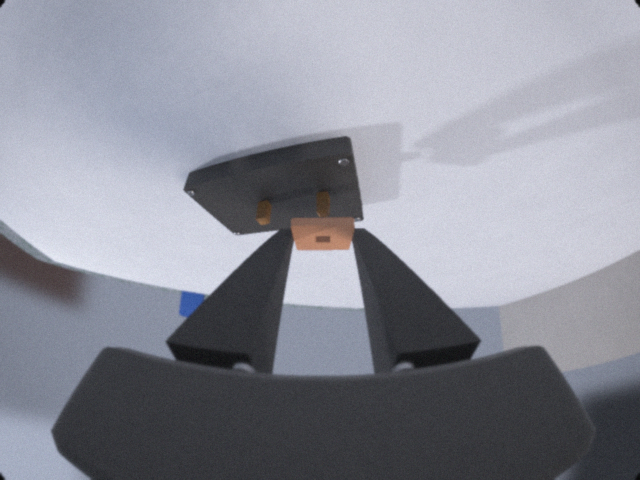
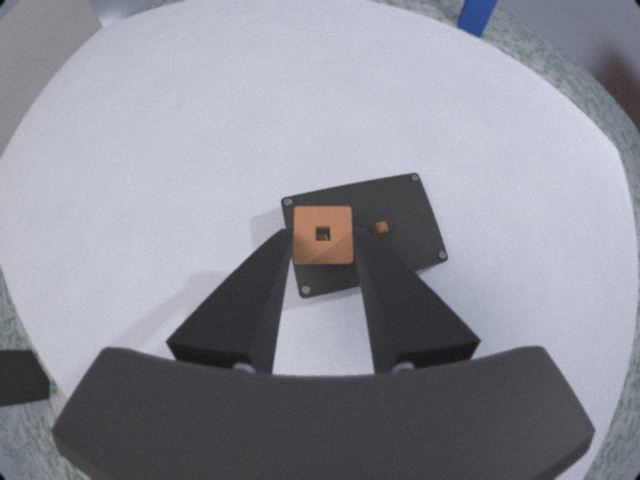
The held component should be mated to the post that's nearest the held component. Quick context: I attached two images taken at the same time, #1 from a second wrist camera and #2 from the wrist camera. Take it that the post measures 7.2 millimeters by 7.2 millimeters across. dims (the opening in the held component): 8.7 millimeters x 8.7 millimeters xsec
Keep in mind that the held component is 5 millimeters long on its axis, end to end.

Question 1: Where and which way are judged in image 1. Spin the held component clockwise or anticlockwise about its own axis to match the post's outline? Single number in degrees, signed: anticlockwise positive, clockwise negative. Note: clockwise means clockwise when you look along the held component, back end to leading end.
12.6
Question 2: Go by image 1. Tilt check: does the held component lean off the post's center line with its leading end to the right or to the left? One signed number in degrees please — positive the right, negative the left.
-0.2
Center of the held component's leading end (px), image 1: (322, 231)
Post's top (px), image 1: (323, 215)
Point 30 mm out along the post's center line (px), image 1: (323, 260)
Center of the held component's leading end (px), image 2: (322, 235)
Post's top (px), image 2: (322, 239)
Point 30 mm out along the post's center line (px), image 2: (322, 224)
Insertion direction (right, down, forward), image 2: [0.02, 0.26, 0.97]
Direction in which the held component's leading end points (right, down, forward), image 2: [0.02, 0.26, 0.97]
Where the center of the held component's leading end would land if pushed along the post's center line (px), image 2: (323, 240)
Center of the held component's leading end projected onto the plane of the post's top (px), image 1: (322, 214)
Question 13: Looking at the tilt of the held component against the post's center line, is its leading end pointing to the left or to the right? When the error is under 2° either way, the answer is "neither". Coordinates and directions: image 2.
neither
